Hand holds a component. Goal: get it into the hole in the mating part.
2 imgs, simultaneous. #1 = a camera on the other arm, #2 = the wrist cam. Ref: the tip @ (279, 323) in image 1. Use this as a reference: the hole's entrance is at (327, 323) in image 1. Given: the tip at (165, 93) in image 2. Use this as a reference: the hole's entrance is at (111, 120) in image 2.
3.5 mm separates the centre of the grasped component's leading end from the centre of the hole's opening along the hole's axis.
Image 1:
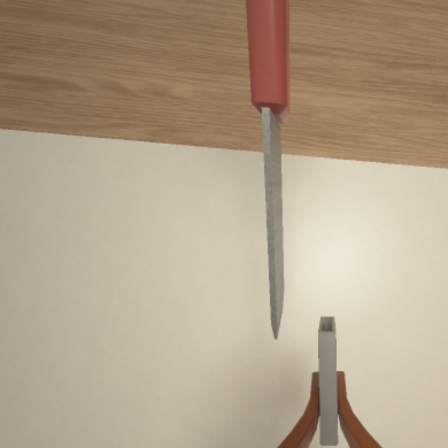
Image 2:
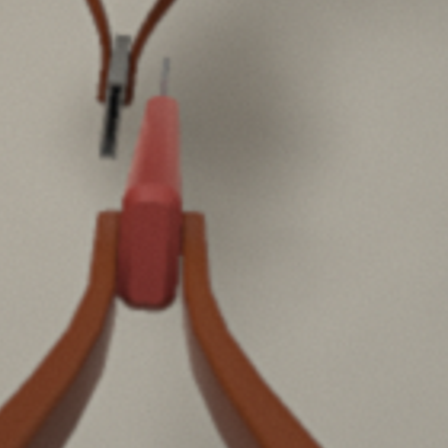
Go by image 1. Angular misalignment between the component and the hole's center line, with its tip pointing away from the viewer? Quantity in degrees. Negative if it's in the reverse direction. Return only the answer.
19
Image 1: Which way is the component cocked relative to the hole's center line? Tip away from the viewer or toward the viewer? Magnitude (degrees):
Away, 19°
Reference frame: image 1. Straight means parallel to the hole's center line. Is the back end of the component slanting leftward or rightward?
It slants rightward.
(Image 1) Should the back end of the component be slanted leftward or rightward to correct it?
It should be slanted leftward.
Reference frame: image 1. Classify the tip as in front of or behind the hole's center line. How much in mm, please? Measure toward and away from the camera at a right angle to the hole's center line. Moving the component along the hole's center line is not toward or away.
In front, 13.4 mm
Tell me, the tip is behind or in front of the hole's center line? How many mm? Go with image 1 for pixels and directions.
In front, 13.4 mm
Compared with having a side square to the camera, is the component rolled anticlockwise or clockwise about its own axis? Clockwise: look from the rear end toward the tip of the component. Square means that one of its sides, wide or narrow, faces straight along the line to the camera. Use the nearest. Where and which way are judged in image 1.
Clockwise
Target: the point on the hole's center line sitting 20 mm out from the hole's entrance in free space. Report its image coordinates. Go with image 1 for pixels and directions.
(326, 276)
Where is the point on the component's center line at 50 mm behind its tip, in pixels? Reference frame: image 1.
(274, 179)
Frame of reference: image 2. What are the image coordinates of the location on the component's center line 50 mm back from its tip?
(162, 119)
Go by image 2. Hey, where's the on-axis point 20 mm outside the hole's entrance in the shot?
(107, 150)
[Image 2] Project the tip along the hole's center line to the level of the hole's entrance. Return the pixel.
(165, 88)
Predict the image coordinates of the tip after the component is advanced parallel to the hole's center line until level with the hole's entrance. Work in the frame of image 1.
(279, 333)
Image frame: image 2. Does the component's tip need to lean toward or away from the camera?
It needs to lean toward the camera.
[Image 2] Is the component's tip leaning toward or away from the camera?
It's leaning away from the camera.
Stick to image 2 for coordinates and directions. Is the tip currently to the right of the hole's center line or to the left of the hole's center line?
Right
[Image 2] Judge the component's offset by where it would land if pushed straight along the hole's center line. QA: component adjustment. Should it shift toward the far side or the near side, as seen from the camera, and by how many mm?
Far side, 14.1 mm
